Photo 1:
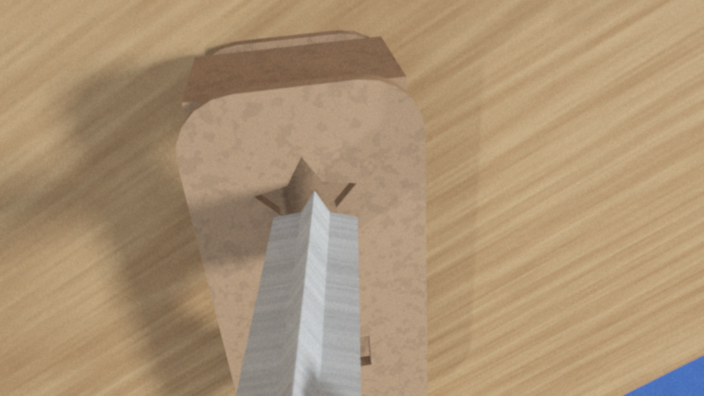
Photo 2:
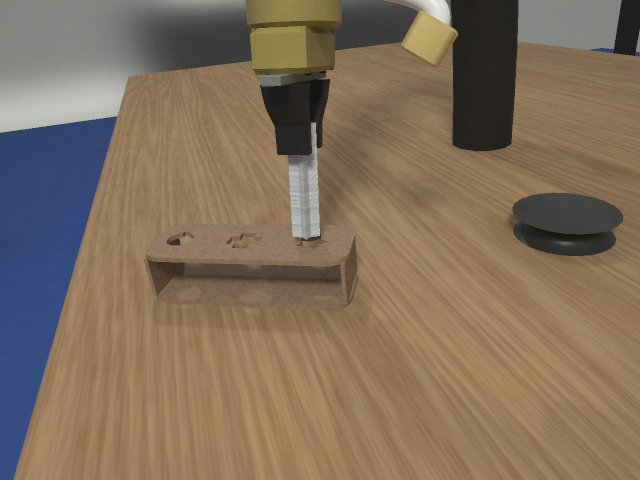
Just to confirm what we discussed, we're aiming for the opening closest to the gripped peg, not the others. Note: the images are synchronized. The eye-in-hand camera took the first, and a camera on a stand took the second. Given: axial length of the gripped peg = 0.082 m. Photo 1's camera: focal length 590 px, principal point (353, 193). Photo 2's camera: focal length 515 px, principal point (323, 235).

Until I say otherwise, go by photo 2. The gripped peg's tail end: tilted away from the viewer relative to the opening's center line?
yes

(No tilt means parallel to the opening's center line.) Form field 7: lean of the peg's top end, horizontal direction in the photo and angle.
Right, 3°

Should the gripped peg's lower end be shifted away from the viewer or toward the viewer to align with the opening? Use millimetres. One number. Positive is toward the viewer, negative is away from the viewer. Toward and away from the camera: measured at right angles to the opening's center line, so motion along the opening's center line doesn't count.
0

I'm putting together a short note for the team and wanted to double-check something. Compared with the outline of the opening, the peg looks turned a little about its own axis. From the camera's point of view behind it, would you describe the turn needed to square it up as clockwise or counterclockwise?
Counterclockwise
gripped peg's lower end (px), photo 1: (316, 228)
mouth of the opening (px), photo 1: (307, 204)
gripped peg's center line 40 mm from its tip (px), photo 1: (304, 349)
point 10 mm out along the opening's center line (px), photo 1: (310, 226)
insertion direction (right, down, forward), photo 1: [-0.14, -0.51, 0.85]
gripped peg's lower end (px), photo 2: (306, 235)
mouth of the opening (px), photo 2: (312, 241)
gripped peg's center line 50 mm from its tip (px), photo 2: (303, 168)
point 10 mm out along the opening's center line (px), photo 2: (310, 229)
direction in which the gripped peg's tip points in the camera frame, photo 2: [0.03, 0.94, 0.33]
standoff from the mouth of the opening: 6 mm
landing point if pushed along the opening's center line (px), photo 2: (307, 242)
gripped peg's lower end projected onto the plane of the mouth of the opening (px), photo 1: (314, 215)
